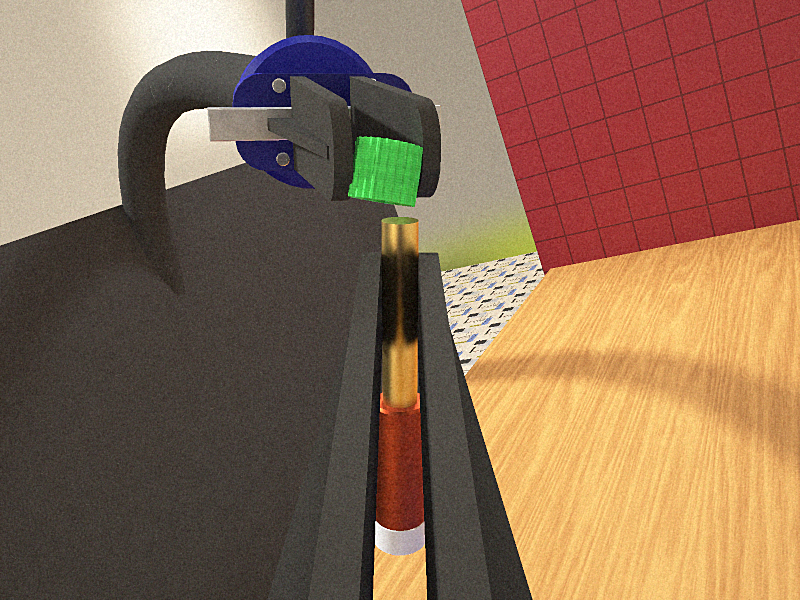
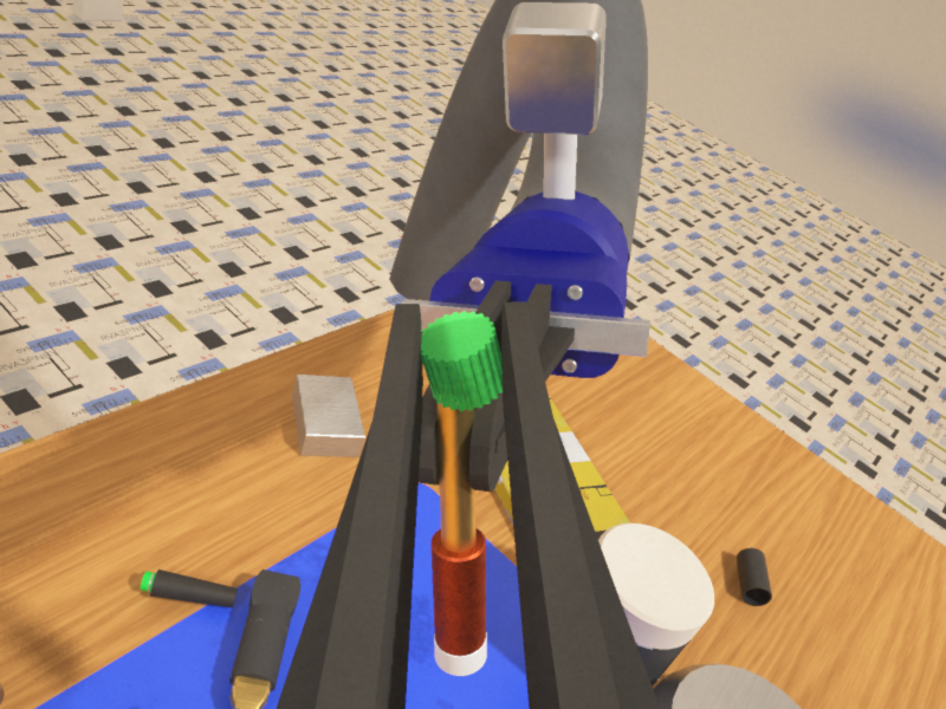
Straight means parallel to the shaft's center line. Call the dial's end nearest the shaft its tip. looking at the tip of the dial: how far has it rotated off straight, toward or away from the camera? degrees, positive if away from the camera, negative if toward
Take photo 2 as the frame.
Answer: +10°

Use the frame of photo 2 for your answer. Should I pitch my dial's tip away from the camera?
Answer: No.

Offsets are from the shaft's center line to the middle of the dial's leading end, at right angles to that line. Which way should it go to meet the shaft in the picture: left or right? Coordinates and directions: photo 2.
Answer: Left

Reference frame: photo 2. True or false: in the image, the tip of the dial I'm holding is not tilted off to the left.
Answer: True

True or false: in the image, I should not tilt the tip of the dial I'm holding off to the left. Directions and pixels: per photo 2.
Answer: False

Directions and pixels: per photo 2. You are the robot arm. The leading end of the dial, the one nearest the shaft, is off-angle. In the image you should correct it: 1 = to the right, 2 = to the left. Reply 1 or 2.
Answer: 2

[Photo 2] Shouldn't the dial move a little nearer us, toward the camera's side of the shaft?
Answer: No

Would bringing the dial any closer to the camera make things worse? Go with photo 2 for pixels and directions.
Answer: Yes
